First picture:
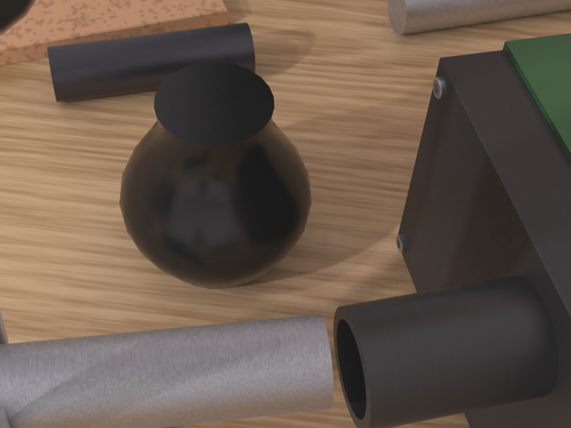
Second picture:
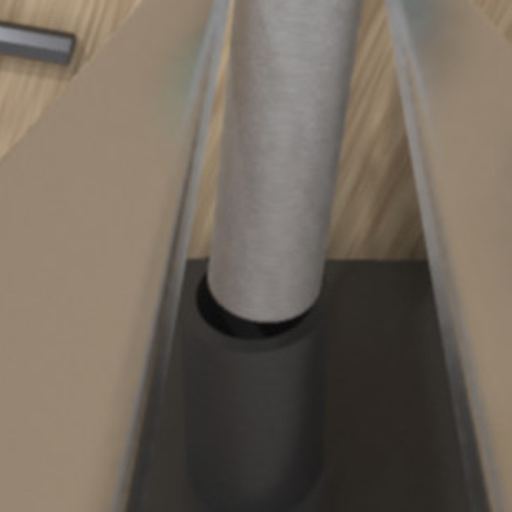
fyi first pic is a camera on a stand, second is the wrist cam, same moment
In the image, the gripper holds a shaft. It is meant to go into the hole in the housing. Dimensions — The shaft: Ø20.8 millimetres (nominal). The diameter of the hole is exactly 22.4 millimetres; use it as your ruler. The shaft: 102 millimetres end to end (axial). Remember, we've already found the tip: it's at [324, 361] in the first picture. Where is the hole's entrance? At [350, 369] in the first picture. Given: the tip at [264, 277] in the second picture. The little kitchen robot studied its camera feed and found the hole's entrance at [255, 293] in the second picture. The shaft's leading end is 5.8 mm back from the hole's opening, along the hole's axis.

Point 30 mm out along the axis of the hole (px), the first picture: [217, 394]
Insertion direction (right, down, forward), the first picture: [0.97, -0.15, 0.18]
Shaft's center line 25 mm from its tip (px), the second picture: [278, 165]
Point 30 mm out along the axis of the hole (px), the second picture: [255, 161]
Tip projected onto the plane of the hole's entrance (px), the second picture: [264, 302]
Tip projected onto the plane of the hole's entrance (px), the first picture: [349, 356]
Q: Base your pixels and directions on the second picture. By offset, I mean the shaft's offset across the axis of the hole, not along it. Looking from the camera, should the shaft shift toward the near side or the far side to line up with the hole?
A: Far side
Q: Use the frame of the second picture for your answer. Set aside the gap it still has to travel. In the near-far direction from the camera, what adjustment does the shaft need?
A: Move it farther from the camera.
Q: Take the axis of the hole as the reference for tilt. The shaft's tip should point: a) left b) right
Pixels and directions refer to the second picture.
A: b
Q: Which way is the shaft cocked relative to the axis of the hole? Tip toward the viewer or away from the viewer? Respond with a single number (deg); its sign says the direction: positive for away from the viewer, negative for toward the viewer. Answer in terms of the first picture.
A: -2
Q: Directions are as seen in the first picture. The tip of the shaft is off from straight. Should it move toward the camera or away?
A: away
